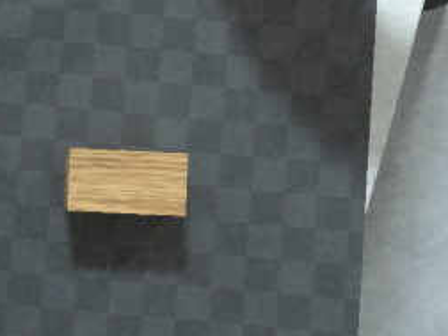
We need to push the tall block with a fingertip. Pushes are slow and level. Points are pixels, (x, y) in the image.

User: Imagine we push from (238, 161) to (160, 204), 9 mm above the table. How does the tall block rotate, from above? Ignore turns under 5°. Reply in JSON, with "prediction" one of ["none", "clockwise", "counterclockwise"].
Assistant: {"prediction": "clockwise"}
